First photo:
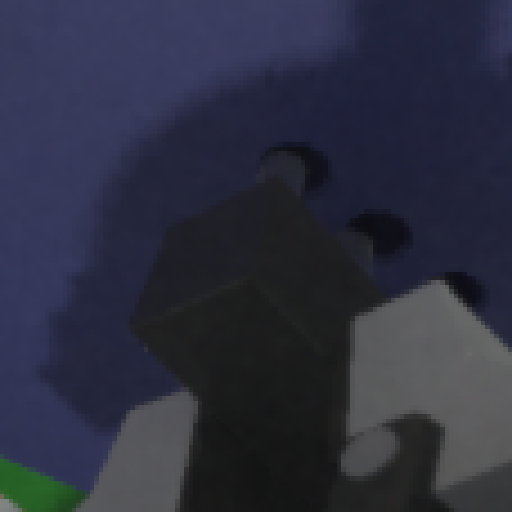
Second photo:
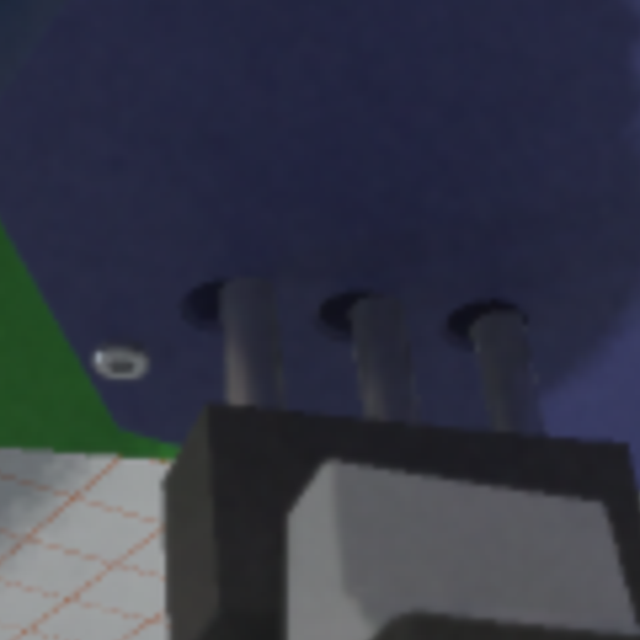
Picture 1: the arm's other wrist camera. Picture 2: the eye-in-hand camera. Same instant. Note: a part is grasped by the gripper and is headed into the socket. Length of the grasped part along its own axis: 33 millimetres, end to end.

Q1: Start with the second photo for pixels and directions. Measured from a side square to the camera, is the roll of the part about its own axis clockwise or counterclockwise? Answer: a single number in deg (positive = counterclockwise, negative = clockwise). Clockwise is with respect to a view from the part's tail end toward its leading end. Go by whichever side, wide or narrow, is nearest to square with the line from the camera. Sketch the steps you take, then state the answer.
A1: Across its leading end, its midline runs from x=224, y=289 to x=518, y=328
Square to the camera, that would run from x=219, y=332 to x=534, y=286
So it's rolled about 26° clockwise
Answer: -26

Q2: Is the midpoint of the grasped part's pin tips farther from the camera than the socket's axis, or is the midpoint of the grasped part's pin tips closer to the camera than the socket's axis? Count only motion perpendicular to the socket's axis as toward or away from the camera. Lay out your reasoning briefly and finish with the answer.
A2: The second photo: leading end at x=376, y=310, socket at x=356, y=317
The first photo: leading end at x=350, y=246, socket at x=375, y=238
Let g be the gap along the axis, d the offset away from the second photo's camera, and s the offset to the right in the second photo
s ≈ 1.9 mm
In the second photo it looks -0.5 mm out along the axis: 0.81 g + 0.59 d = -0.5
In the first photo it looks 1.2 mm out along the axis: 0.59 g - 0.71 d - 0.37 s = 1.2
Solving: g = 0.8 mm, d = -2.0 mm
Answer: closer

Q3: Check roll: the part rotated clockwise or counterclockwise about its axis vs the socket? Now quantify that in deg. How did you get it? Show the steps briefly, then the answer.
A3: Across its leading end, its midline runs from x=224, y=289 to x=518, y=328
Matched to the socket, that would run from x=218, y=304 to x=527, y=314
So it's rolled about 9° clockwise
Answer: clockwise, 9°

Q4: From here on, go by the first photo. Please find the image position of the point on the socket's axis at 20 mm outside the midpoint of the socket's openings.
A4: x=367, y=352

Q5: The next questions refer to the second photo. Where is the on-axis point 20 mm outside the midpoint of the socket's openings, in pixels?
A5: x=372, y=512

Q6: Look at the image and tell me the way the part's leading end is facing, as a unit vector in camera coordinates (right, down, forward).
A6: [-0.07, -0.73, 0.68]

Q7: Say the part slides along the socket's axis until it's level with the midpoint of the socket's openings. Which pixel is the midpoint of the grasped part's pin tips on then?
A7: x=376, y=302

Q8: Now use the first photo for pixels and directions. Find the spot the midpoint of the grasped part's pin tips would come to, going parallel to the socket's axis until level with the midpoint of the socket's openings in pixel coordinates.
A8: x=351, y=242
